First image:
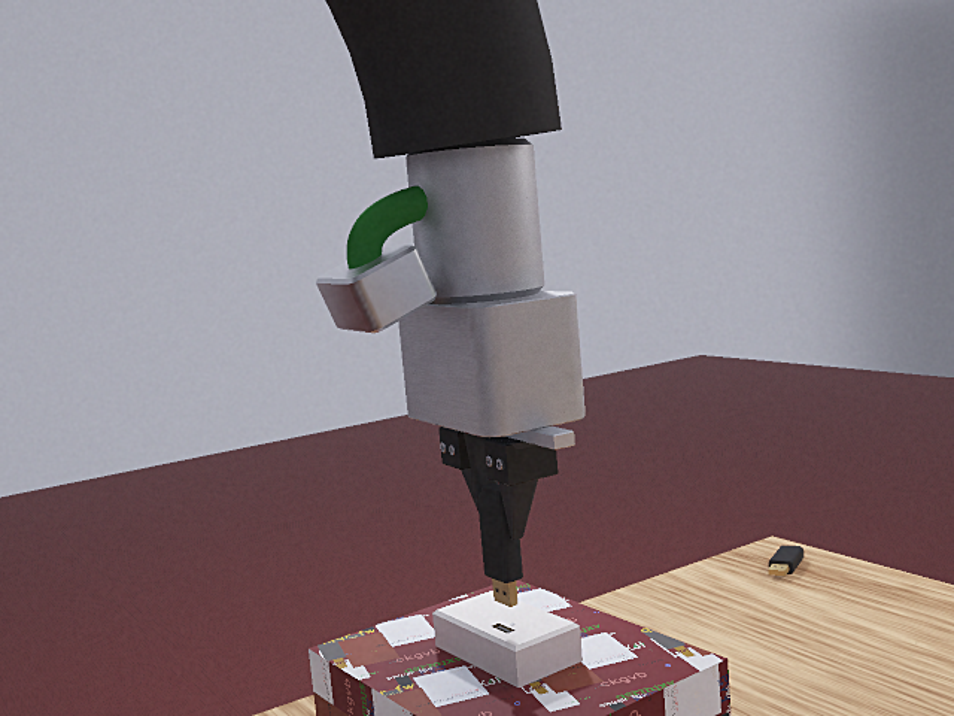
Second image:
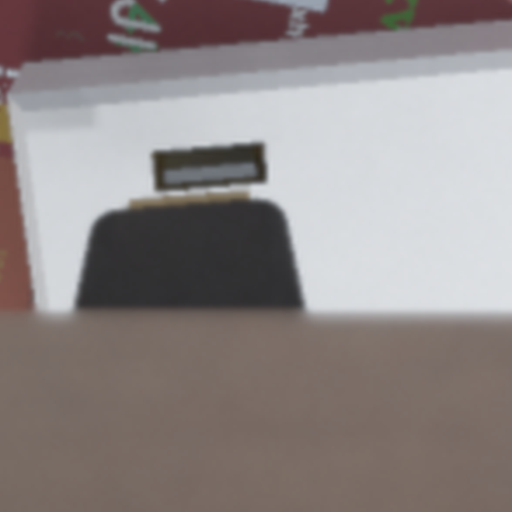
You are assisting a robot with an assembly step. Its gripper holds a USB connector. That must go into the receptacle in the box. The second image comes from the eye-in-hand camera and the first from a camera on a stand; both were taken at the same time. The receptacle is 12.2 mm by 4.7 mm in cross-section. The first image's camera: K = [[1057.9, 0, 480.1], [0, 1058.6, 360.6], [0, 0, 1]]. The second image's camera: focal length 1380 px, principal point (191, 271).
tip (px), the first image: (506, 602)
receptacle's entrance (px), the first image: (503, 628)
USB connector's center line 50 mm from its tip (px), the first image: (496, 491)
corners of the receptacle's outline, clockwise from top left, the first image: (490, 626), (499, 623), (515, 630), (507, 633)
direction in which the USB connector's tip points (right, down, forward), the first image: [0.09, 0.99, 0.14]
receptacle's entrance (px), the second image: (209, 167)
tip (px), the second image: (190, 214)
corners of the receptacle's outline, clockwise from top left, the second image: (149, 150), (265, 140), (268, 183), (154, 193)
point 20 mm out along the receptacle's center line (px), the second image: (212, 226)
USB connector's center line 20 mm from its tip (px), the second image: (190, 287)
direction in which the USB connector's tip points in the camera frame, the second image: [0.00, -0.35, 0.94]
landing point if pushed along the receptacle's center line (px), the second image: (191, 180)
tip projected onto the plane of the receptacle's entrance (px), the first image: (508, 628)

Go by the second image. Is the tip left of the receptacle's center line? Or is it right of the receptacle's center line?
left

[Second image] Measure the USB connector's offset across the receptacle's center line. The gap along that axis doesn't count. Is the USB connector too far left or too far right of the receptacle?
left

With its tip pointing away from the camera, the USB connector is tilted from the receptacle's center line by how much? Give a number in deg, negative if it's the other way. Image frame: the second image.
0

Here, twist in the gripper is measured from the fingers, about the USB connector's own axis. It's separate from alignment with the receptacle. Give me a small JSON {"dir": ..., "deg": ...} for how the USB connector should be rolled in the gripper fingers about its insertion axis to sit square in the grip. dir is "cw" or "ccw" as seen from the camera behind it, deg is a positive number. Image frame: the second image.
{"dir": "cw", "deg": 5}

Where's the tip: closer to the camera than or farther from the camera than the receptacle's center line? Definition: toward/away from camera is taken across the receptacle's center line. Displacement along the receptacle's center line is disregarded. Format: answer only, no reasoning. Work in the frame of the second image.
farther

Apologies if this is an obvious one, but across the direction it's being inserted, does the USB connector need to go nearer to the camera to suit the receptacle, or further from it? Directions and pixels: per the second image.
nearer

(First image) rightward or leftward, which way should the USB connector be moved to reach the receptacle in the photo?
leftward
